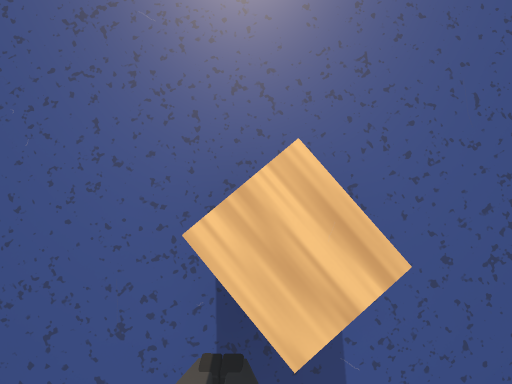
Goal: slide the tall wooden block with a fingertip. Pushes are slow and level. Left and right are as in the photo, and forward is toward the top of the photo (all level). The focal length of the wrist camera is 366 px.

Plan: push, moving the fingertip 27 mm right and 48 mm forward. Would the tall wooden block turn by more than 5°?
Yes.
